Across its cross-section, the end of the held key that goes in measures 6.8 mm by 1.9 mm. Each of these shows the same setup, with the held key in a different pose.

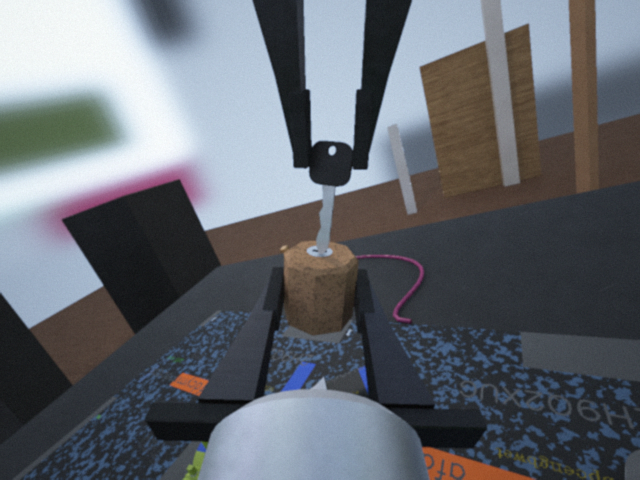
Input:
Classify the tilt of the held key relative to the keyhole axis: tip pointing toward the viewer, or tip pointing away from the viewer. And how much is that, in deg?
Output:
toward, 9.3 degrees
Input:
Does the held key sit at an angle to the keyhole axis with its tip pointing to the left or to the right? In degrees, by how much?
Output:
left, 3.3 degrees
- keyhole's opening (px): (319,251)
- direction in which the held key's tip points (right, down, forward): [-0.10, 0.97, 0.24]
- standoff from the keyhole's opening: 0.3 mm

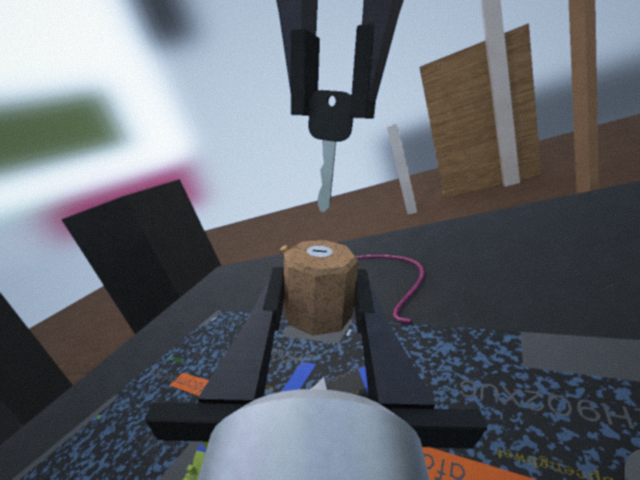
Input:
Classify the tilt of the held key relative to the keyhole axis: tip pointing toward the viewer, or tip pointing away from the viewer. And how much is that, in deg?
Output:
away, 2.6 degrees
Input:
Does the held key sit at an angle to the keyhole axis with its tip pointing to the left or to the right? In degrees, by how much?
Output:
left, 2.0 degrees
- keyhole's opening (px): (319,251)
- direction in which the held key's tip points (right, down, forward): [-0.08, 0.90, 0.44]
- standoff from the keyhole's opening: 19.7 mm

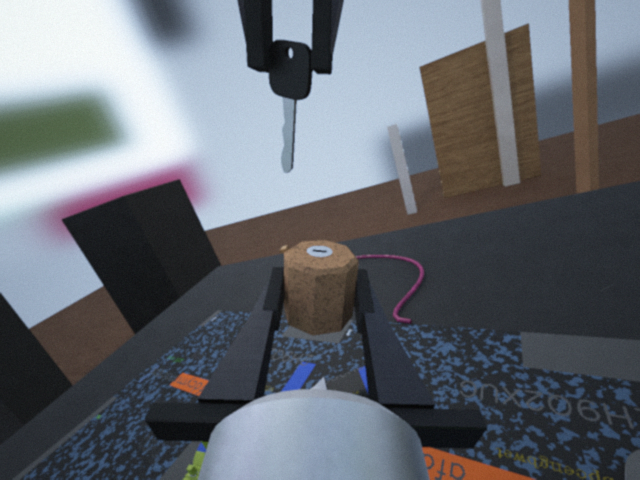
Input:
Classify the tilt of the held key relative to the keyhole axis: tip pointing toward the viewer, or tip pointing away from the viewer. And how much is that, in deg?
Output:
away, 12.9 degrees
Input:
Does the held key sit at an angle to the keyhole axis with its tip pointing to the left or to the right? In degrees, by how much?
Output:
left, 2.9 degrees
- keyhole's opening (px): (319,251)
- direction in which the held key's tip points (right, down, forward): [-0.10, 0.80, 0.59]
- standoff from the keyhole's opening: 36.6 mm

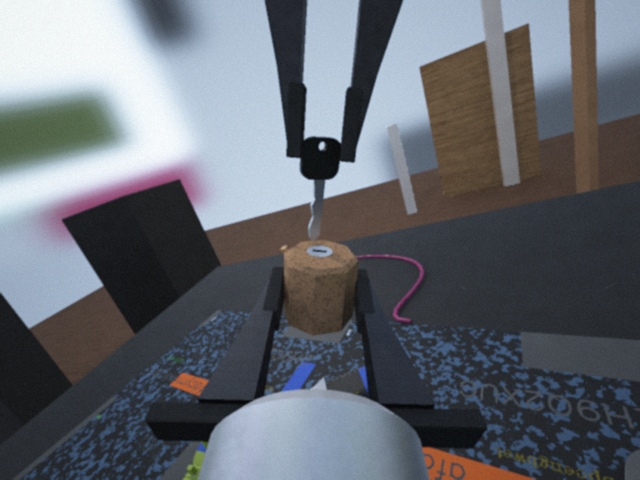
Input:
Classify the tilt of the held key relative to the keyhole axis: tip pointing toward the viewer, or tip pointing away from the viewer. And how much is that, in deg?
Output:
away, 3.1 degrees
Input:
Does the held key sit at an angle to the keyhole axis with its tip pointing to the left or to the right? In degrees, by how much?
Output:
left, 3.2 degrees
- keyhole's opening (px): (319,251)
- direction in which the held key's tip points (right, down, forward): [-0.10, 0.89, 0.44]
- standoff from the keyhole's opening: 1.2 mm

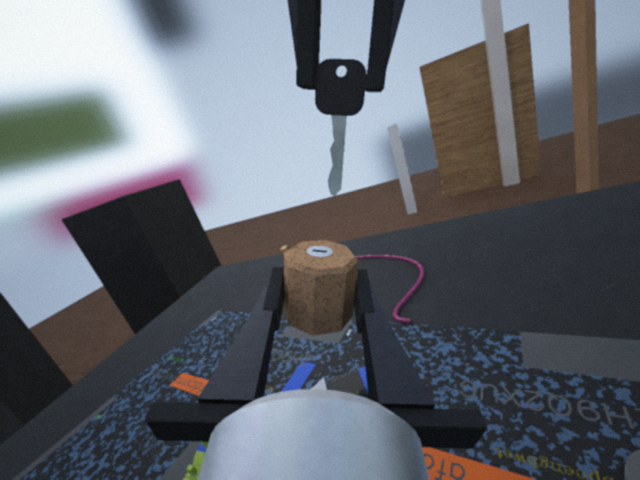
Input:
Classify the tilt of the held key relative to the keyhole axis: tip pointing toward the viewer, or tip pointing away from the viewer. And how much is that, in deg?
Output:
0.0 degrees
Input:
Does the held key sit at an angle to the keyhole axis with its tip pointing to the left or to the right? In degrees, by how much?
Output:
left, 0.2 degrees
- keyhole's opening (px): (319,251)
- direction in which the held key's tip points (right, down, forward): [-0.05, 0.92, 0.40]
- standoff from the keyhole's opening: 29.8 mm

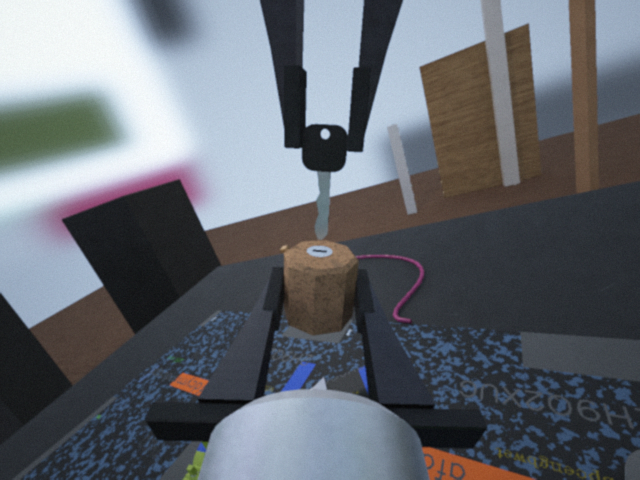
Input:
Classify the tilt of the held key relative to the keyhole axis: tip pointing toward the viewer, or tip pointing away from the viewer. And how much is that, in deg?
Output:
0.0 degrees
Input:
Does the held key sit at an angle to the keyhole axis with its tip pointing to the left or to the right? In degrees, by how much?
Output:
0.0 degrees
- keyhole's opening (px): (319,251)
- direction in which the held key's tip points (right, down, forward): [-0.04, 0.92, 0.39]
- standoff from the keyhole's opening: 6.7 mm

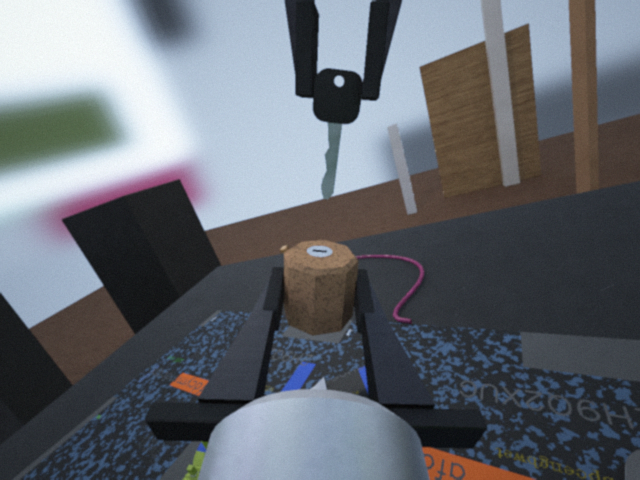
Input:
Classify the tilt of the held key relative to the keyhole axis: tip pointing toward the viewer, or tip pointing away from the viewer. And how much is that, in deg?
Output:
away, 0.6 degrees
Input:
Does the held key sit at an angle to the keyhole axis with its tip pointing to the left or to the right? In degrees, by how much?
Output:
left, 3.5 degrees
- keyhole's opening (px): (319,251)
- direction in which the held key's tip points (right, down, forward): [-0.10, 0.91, 0.40]
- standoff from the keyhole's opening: 26.9 mm

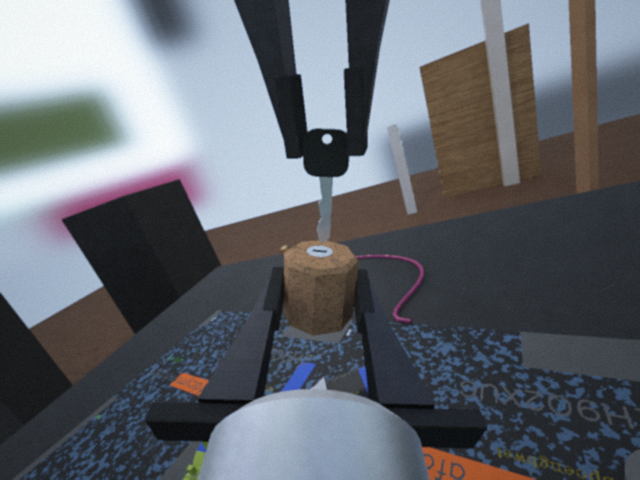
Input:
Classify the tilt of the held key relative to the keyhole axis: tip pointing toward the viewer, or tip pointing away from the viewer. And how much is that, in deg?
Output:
away, 5.2 degrees
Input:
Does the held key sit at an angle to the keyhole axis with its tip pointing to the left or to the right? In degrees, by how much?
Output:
right, 0.4 degrees
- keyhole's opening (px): (319,251)
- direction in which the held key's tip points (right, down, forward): [-0.03, 0.88, 0.48]
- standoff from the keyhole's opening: 5.3 mm
